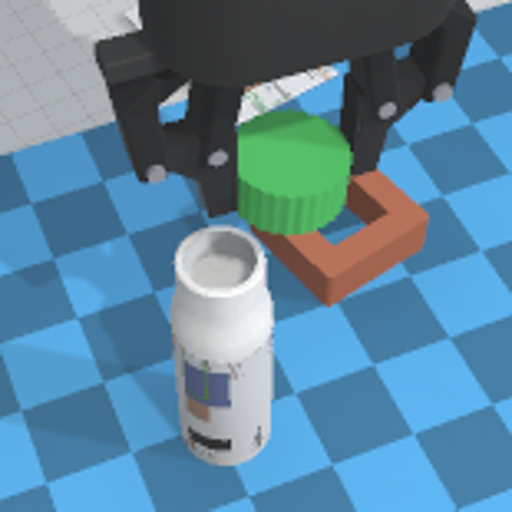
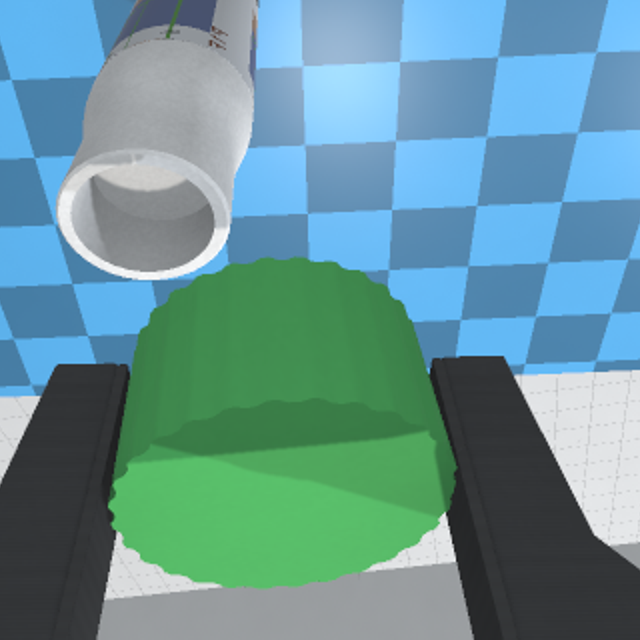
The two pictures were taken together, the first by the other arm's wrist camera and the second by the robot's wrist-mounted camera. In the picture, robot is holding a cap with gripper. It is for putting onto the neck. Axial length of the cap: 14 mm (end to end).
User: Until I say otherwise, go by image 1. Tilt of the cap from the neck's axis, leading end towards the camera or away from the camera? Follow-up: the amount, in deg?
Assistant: Towards, 1.3°

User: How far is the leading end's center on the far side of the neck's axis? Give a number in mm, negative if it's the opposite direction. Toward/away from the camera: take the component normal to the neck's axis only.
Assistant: 6.4

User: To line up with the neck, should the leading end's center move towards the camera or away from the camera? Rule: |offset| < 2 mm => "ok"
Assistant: Towards

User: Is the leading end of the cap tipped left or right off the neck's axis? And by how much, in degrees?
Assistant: Left, 2.7°

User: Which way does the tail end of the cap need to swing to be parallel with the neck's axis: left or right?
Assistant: Left

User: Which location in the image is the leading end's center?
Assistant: (286, 190)

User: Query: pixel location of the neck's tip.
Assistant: (219, 259)

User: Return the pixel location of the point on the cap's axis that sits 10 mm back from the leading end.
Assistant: (288, 163)

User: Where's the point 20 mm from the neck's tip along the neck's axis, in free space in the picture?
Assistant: (217, 211)

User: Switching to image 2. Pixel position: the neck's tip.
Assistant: (143, 221)

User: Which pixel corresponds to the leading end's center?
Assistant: (276, 358)

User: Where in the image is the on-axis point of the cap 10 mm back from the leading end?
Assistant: (283, 456)

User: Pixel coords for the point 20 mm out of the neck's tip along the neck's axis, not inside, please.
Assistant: (108, 352)

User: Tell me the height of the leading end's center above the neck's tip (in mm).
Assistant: 20.9 mm

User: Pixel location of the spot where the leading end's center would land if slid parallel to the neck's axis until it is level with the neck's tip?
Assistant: (275, 220)

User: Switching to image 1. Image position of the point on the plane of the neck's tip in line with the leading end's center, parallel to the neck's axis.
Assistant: (284, 241)
